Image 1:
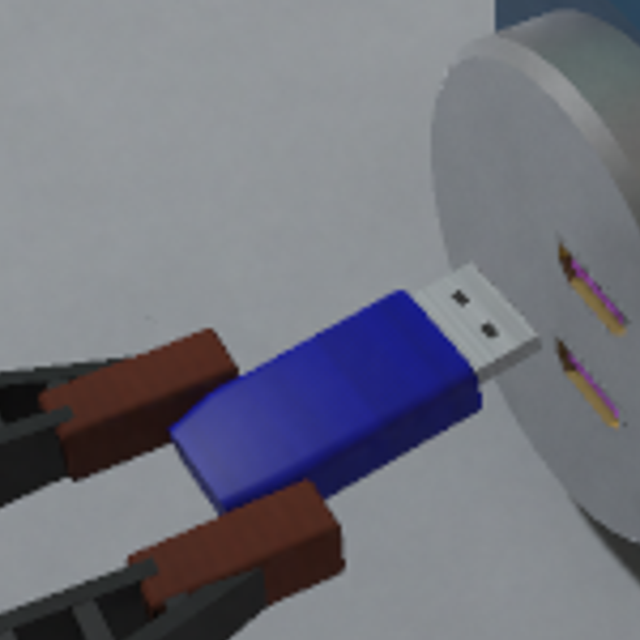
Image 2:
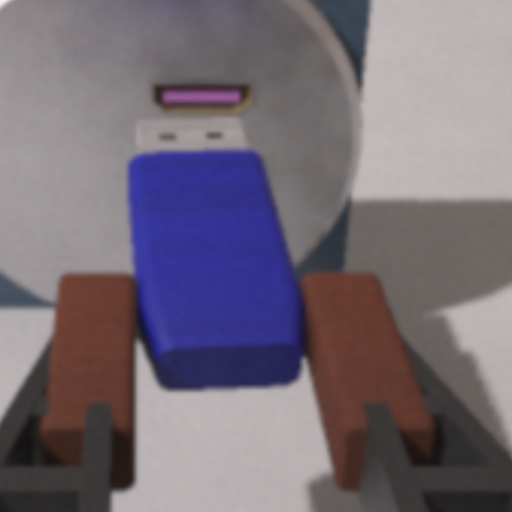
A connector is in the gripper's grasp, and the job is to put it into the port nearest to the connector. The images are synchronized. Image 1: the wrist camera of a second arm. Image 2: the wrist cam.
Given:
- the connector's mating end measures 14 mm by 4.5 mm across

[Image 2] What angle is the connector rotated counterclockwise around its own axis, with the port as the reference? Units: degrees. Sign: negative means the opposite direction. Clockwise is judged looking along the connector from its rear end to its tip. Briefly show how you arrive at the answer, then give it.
Across its tip, its midline runs from [136, 132] to [237, 129]
Matched to the port, that would run from [136, 132] to [237, 129]
So it's rolled about 0°
=> 0
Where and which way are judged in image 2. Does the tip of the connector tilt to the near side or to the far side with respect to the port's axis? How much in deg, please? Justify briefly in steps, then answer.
If it were straight, the connector would be seen about 29° from end-on
It's seen about 36° from end-on
Its rear end leans 36 - 29 = 7° to the far side, so its tip points to the near side
=> Near side, 7 degrees
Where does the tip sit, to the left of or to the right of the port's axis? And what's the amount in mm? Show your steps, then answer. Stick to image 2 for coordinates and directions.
Tip at [187, 131], port at [202, 99]
Gap along the axis ≈ 9.5 mm
Pushed straight in, it lands at [183, 100]
Its miss has a component of 18.2 px left
Scale that way ≈ 6.82 px/mm
Offset = 18.2 / 6.82 = 2.7 mm
=> Left, 2.7 mm
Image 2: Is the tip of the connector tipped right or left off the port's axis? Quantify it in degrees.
Left, 2 degrees
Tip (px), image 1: [508, 309]
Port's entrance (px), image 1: [591, 293]
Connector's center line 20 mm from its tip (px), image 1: [359, 393]
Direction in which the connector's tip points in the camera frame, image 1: [0.84, -0.47, 0.26]
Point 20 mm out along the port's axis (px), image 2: [212, 169]
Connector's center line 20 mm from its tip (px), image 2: [204, 229]
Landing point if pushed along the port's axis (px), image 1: [579, 280]
